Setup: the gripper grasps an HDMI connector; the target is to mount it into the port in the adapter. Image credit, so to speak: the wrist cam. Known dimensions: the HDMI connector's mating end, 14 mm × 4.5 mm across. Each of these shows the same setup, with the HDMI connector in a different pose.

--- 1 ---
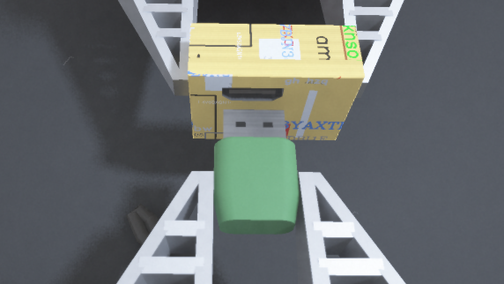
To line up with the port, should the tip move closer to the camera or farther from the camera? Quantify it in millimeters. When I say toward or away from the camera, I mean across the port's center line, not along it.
0.0 mm
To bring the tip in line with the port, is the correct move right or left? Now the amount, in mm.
0.0 mm

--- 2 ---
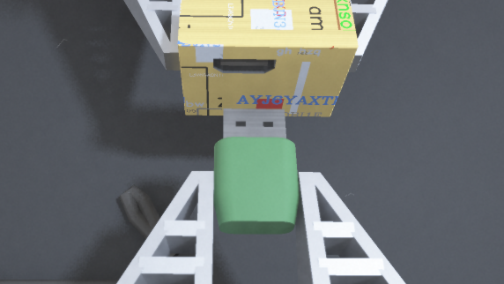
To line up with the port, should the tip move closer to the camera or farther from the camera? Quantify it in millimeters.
Closer, 4.4 mm
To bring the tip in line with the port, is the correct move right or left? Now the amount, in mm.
Left, 1.8 mm

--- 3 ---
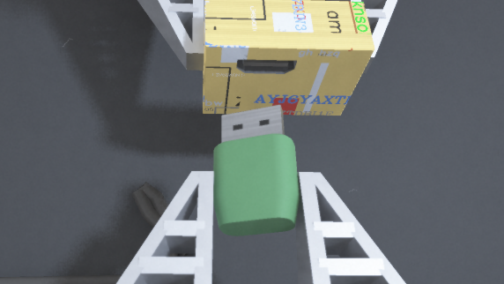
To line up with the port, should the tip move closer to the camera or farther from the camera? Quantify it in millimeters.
Closer, 0.3 mm
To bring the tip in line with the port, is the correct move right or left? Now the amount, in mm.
Right, 4.0 mm

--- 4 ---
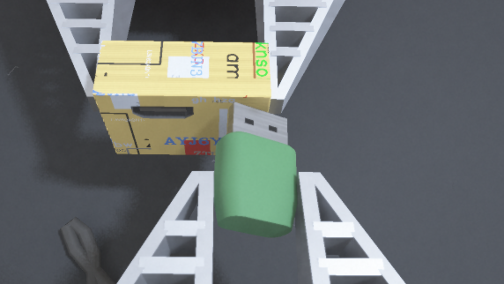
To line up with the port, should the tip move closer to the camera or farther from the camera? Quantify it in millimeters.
Farther, 2.5 mm
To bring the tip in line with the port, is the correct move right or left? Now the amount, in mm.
Left, 22.2 mm
